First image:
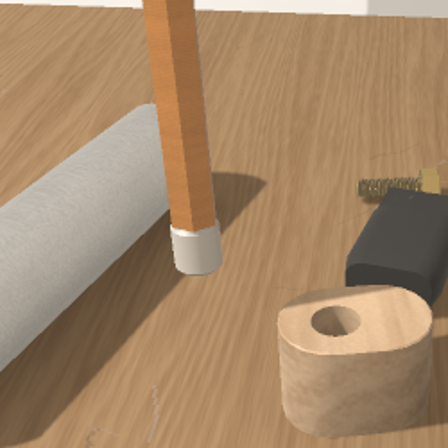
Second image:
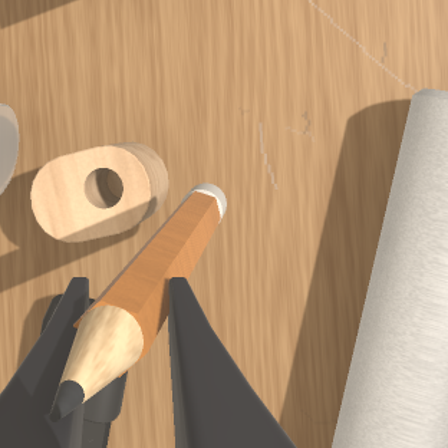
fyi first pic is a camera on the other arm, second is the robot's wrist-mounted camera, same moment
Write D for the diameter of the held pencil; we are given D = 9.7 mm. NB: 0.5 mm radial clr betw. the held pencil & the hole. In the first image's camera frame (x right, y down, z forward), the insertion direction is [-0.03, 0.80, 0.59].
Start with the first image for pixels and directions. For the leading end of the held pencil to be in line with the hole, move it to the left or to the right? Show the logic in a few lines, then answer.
Leading end at x=199, y=266, hole at x=335, y=320
Gap along the axis ≈ 10.2 mm
Pushed straight in, it lands at x=204, y=306
Its miss has a component of 129.7 px to the left
Scale that way ≈ 4.74 px/mm
Offset = 129.7 / 4.74 = 27.4 mm
Answer: Right
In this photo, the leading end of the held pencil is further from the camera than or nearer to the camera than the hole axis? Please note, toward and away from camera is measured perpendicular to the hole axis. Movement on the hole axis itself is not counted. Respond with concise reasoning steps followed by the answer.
The first image: leading end at x=199, y=266, hole at x=335, y=320
The second image: leading end at x=206, y=202, hole at x=103, y=188
Let g be the gap along the axis, d the offset away from the first image's camera, and s the offset to the right in the first image
s ≈ -27.3 mm
In the first image it looks 11.7 mm out along the axis: 0.79 g + 0.61 d + 0.06 s = 11.7
In the second image it looks 11.5 mm across the axis (down is positive): 0.99 d - 0.12 s = 11.5
Solving: g = 10.5 mm, d = 8.3 mm
Answer: Further
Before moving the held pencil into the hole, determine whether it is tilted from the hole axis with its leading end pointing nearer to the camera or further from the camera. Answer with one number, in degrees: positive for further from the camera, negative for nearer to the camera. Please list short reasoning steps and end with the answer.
Leading end at x=199, y=266
50 mm back along its center line: x=170, y=21
If it were straight, that would be at x=169, y=27
The difference has a component of 6.6 px further from the camera
At about 1.93 px/mm, that's 6.6 / 1.93 = 3.4 mm
Its back end leans asin(3.4 / 50) = 4° that way, so its leading end points nearer to the camera
Answer: -4
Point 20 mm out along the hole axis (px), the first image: x=334, y=240
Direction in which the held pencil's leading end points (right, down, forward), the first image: [-0.02, 0.84, 0.54]
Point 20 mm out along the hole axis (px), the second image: x=78, y=197
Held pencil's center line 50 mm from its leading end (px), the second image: x=166, y=258
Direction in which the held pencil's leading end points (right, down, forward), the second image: [0.22, -0.07, 0.97]
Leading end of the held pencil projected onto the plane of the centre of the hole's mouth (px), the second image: x=212, y=197
